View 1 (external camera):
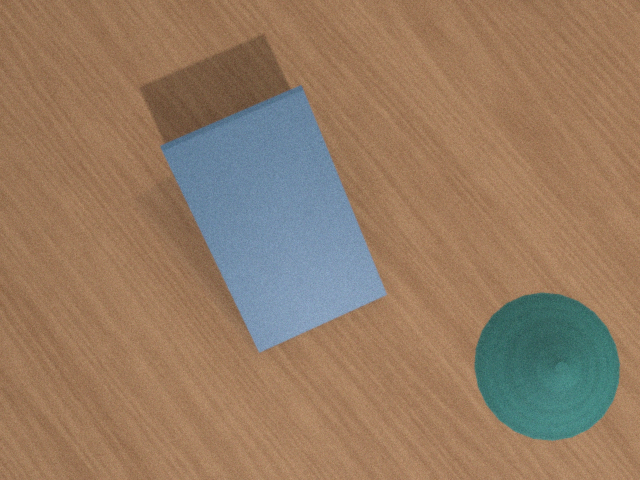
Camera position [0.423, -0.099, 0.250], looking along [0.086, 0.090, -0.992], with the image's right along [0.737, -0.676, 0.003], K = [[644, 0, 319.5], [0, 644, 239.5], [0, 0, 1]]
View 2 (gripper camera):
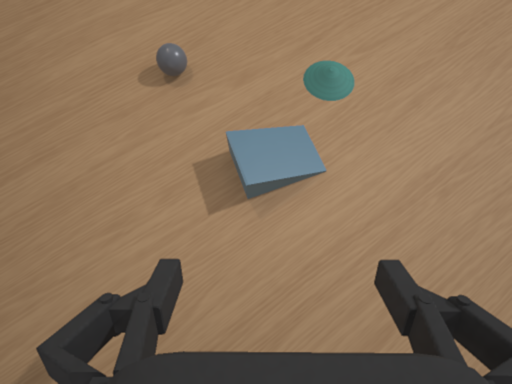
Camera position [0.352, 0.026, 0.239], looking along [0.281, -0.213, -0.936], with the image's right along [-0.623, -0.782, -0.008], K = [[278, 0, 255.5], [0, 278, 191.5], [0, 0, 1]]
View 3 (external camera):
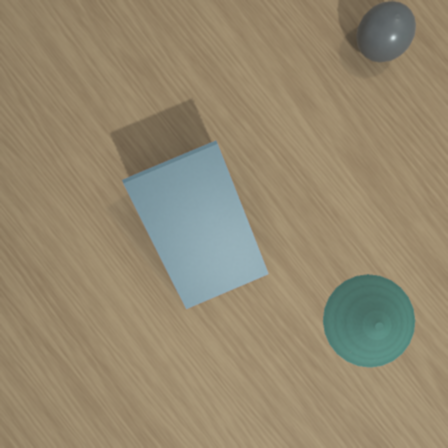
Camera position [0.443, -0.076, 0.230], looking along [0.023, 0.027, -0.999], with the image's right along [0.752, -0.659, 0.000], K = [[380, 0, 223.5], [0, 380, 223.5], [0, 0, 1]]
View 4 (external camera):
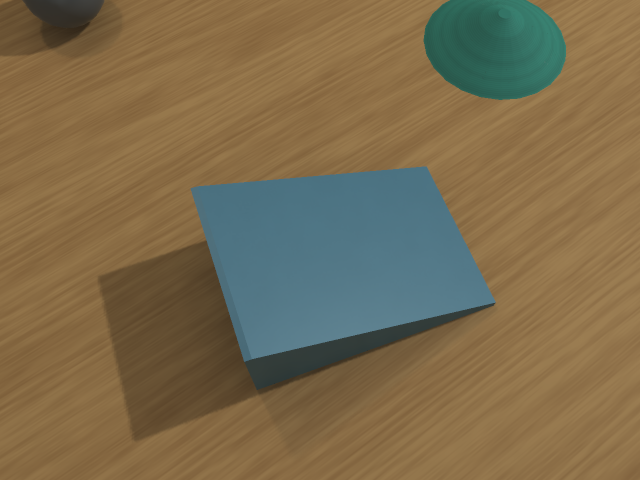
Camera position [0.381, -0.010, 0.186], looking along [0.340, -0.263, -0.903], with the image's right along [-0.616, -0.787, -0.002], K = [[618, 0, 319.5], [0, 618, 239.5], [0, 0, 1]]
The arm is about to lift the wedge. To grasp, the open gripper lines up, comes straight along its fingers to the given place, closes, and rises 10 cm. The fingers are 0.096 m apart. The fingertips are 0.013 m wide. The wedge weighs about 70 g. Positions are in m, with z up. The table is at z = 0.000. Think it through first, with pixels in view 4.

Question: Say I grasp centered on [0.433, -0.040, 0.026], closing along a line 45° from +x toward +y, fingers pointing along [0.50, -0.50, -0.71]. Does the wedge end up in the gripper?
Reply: Open fingertips: [122, 275] and [466, 312]
Their height above the table: 0.026 m
Way in: clear.
The fingers overlap it by 0.017 m from their tips.
They meet a corner or a slope.
That's too steep for friction to hold.
Answer: No
